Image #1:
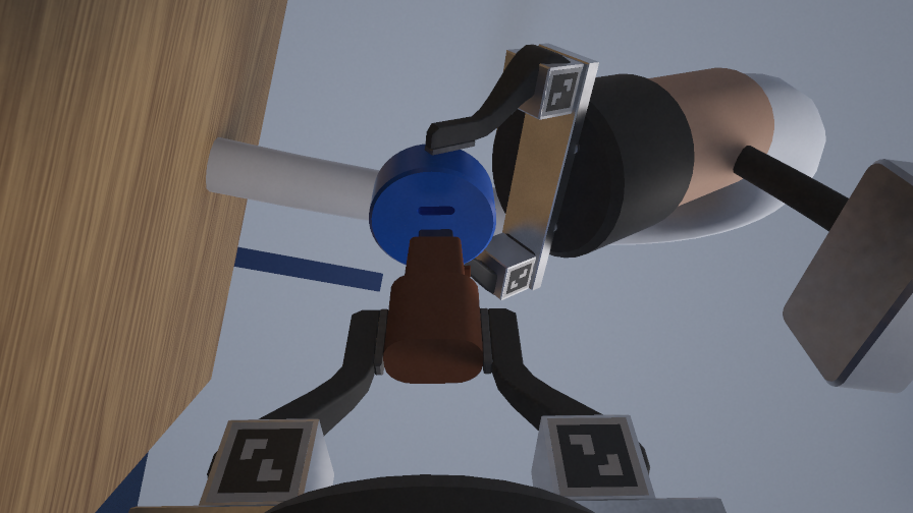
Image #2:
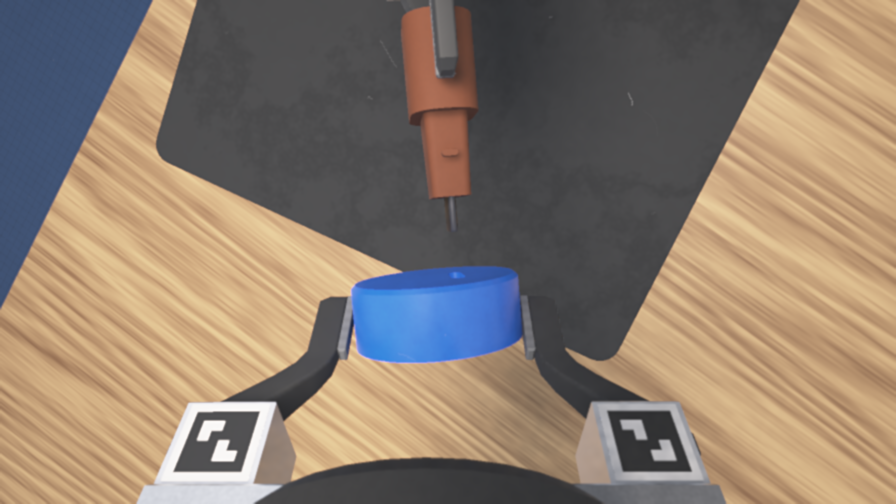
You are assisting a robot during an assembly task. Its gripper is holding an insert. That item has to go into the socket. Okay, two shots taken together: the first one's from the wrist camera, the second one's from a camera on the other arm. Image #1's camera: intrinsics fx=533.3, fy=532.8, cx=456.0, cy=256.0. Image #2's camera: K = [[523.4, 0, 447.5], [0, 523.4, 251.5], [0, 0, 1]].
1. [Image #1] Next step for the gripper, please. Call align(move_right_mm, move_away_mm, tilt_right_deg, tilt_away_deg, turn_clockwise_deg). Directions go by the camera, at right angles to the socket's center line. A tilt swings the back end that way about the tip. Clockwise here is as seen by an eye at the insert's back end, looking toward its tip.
align(0.0, 0.0, 0, 0, 0)

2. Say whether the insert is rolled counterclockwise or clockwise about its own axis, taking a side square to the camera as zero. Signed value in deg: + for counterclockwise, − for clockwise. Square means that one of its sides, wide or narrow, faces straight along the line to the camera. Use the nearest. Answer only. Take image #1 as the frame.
2

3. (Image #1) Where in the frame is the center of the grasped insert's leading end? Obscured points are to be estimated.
[435, 231]

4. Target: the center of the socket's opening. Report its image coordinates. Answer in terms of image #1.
[436, 210]

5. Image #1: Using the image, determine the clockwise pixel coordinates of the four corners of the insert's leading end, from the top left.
[419, 229], [451, 229], [451, 233], [419, 234]

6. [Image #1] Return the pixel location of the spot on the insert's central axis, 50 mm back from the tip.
[433, 361]

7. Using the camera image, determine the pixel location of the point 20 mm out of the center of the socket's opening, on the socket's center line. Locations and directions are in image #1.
[435, 250]

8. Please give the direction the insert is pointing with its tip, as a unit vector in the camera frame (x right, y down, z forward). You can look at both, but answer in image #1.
[-0.02, -0.64, 0.77]

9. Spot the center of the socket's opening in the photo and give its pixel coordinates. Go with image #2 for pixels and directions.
[456, 275]

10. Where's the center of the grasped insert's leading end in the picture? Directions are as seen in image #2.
[452, 231]

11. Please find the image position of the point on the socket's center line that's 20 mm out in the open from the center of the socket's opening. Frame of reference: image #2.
[449, 195]

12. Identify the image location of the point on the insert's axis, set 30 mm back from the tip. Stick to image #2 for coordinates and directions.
[442, 109]

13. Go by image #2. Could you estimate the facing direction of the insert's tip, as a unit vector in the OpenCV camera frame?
[0.09, 0.99, 0.07]

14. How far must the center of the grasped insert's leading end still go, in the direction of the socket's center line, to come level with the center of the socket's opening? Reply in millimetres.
11.1 mm

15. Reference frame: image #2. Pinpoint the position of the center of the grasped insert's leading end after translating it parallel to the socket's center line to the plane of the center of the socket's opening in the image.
[456, 275]

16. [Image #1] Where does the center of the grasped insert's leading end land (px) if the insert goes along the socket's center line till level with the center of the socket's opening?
[436, 210]
